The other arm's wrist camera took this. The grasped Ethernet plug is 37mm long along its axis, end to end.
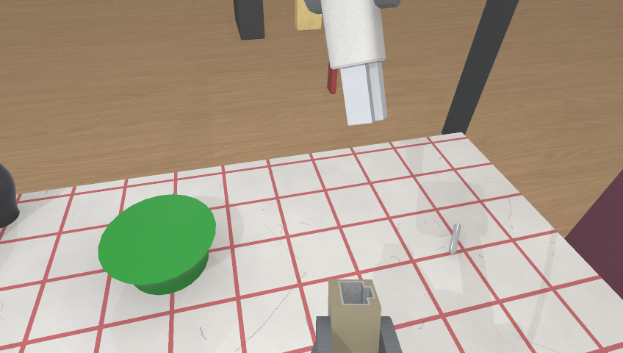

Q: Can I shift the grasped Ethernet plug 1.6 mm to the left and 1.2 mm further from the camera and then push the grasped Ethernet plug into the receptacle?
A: Not yet. Tilt the grasped Ethernet plug's tail end 10° to the right and 2° further from the camera, pivoting on its tip. Twist it 25° anticlockwise, as seen from its tail end. Then make that move, and push it straight in.
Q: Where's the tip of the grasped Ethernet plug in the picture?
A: (365, 120)
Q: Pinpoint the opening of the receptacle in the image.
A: (353, 292)
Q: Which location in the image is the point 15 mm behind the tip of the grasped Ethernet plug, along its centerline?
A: (358, 64)
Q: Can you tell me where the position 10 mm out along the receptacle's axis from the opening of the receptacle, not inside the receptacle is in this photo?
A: (354, 264)
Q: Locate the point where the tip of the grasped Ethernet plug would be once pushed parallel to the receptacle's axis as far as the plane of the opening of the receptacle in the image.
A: (358, 294)
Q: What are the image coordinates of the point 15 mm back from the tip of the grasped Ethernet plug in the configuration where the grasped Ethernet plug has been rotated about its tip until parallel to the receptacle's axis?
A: (368, 64)
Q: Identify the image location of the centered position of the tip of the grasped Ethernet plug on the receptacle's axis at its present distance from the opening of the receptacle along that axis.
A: (360, 120)
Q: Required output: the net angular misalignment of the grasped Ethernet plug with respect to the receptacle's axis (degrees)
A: 10
